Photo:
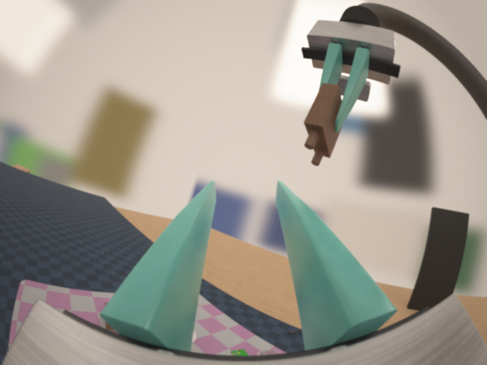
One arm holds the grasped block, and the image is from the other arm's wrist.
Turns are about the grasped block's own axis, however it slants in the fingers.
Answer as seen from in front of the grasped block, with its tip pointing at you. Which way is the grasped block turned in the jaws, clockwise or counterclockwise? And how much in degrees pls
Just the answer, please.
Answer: counterclockwise, 7 deg
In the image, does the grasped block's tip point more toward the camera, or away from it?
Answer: toward
